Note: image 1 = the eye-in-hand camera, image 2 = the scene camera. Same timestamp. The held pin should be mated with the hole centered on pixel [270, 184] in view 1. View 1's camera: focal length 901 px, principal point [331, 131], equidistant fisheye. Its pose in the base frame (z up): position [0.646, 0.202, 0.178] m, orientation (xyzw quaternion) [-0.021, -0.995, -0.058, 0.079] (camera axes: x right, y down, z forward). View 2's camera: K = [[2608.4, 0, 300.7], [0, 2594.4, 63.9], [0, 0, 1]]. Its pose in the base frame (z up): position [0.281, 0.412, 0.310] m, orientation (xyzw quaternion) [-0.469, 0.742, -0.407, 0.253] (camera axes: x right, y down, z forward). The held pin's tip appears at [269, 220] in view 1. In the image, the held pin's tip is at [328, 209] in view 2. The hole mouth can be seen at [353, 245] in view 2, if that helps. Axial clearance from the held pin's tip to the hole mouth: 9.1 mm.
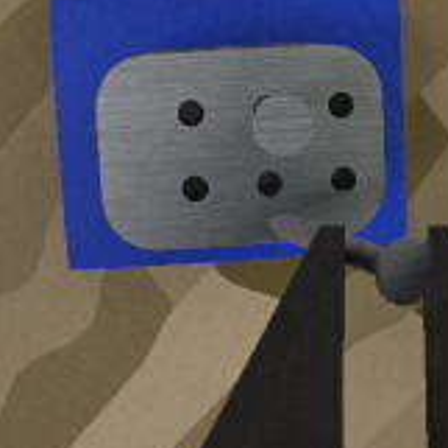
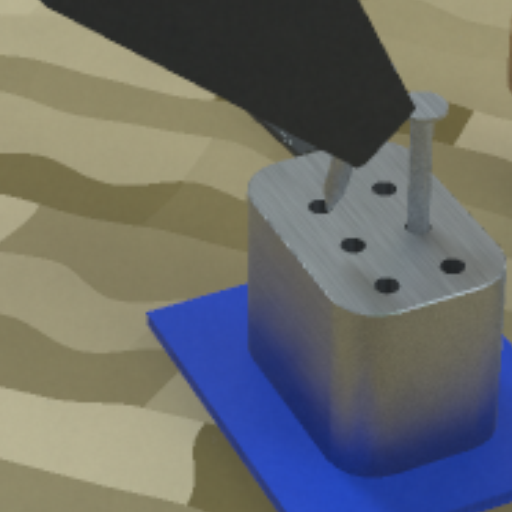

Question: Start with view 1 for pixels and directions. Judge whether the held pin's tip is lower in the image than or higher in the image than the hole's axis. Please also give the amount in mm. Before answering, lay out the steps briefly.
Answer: Leading end at [269, 220], hole at [270, 184]
Gap along the axis ≈ 9.1 mm
Pushed straight in, it lands at [264, 209]
Its miss has a component of 25.5 px down in the image
Scale that way ≈ 5.34 px/mm
Offset = 25.5 / 5.34 = 4.8 mm
Final answer: 4.8 mm lower
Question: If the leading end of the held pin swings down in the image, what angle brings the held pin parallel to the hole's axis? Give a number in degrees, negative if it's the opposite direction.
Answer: -1
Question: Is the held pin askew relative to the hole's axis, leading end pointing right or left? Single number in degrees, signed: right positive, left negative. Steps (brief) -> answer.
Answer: Leading end at [269, 220]
30 mm back along its center line: [359, 254]
If it were straight, that would be at [288, 263]
The difference has a component of 73.2 px right
At about 6.81 px/mm, that's 73.2 / 6.81 = 10.7 mm
Its tail end leans asin(10.7 / 30) = 21° that way, so its leading end points left
Final answer: -21
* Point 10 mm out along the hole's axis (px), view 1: [275, 194]
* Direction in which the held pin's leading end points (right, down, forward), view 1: [-0.50, -0.08, 0.86]
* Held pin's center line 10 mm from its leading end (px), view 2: [337, 178]
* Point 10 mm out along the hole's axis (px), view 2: [353, 202]
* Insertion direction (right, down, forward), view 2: [-0.01, 0.84, 0.54]
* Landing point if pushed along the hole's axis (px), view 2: [327, 248]
